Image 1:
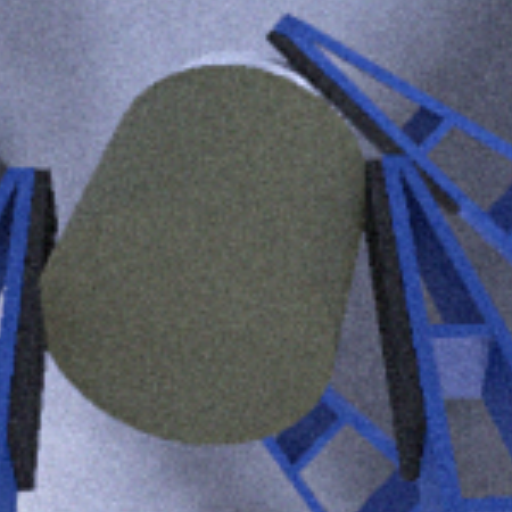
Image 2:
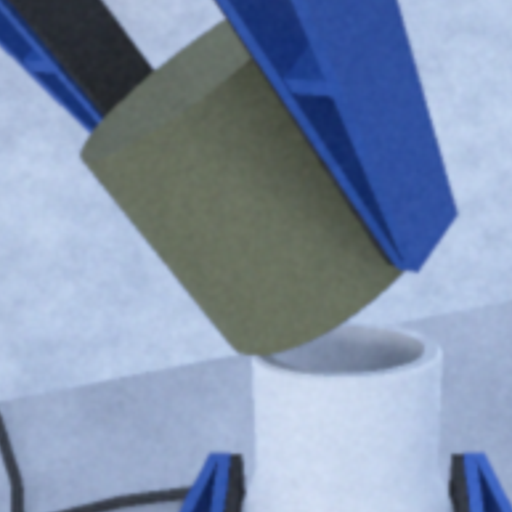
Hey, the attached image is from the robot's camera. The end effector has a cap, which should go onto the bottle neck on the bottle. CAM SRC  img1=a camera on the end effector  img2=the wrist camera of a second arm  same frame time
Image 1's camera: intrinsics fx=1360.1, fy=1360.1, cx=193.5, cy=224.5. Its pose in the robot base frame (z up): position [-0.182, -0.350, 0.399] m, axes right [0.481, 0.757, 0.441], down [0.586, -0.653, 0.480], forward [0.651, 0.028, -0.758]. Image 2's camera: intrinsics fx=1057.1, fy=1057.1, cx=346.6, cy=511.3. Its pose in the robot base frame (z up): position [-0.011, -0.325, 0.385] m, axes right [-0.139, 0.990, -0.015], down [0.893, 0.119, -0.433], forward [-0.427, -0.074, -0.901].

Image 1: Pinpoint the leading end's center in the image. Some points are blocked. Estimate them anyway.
(238, 179)
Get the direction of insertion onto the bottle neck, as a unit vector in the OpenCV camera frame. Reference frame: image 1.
[0.01, -0.06, 1.00]
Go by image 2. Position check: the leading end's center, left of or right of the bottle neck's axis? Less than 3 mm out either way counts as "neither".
neither
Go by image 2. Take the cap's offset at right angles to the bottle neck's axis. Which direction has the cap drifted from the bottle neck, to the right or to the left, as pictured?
It has drifted to the left.
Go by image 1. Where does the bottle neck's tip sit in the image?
(242, 157)
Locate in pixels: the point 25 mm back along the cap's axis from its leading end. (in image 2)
(196, 81)
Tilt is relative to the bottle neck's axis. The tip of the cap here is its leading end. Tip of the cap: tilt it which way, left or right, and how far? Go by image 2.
32° to the left
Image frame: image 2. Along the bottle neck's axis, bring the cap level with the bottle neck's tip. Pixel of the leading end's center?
(329, 350)
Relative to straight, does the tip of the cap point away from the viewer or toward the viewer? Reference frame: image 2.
away
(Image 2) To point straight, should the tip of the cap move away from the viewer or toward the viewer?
toward
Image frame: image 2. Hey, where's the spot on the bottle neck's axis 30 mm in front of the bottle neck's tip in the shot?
(347, 75)
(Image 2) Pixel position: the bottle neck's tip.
(347, 347)
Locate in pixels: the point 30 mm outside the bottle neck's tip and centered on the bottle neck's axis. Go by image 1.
(250, 161)
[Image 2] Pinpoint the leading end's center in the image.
(329, 272)
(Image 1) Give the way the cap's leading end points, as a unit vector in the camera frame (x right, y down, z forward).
[0.22, -0.58, 0.79]
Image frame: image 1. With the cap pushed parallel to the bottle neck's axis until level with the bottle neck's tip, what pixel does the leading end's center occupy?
(236, 176)
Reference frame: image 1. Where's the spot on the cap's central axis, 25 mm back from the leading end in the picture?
(185, 326)
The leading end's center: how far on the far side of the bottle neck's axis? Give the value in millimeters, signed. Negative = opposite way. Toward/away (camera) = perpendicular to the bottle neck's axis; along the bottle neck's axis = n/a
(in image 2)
-0.9
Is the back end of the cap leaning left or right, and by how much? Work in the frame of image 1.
Left, 12°
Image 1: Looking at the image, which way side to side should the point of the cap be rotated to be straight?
Left
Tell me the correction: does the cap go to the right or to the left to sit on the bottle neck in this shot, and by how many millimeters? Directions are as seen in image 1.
To the right, 0.7 millimeters
